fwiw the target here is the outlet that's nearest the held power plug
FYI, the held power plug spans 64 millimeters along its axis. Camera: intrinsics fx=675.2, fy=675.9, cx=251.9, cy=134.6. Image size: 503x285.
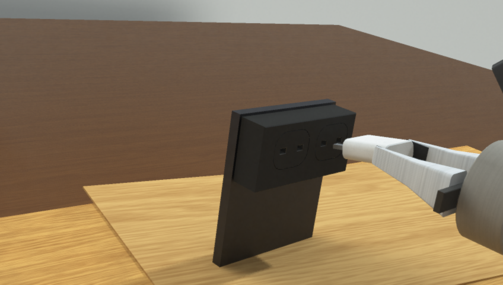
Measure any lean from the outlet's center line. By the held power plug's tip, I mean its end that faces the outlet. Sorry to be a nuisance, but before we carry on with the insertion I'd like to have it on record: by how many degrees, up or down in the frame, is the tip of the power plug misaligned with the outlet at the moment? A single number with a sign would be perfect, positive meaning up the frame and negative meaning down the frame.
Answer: -11°

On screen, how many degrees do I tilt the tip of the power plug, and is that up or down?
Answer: 11°, up

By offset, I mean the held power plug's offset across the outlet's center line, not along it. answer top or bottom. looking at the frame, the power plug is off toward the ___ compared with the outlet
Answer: top

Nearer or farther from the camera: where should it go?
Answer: nearer

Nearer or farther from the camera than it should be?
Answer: farther

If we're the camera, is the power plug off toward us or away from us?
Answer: away from us

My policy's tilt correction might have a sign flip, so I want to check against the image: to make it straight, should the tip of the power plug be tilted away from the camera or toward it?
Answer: The tip should be tilted toward the camera.
